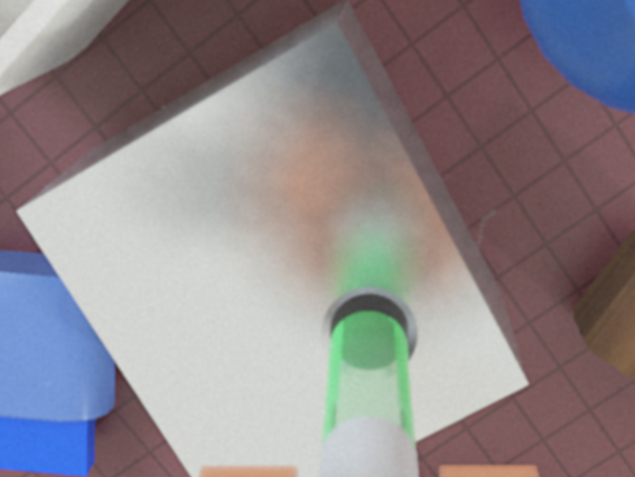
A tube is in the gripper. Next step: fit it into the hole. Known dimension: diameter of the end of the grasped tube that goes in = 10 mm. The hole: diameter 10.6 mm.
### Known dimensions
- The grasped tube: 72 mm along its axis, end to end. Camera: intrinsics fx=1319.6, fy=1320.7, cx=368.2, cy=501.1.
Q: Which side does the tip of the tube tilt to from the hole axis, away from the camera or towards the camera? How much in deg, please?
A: Towards, 2°
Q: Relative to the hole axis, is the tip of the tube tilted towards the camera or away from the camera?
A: Towards
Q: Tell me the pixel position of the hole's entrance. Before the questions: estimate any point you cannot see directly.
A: (369, 334)
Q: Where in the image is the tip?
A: (368, 346)
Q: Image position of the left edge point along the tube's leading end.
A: (333, 345)
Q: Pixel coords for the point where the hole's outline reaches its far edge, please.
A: (367, 372)
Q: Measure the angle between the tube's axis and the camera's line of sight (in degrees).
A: 20°
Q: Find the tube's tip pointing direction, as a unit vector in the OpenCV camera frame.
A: [0.00, -0.44, 0.90]
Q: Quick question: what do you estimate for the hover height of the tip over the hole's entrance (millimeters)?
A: 5 mm
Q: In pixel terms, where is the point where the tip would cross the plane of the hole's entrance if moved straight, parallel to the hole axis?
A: (368, 334)
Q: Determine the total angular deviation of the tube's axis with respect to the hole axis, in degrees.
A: 2°
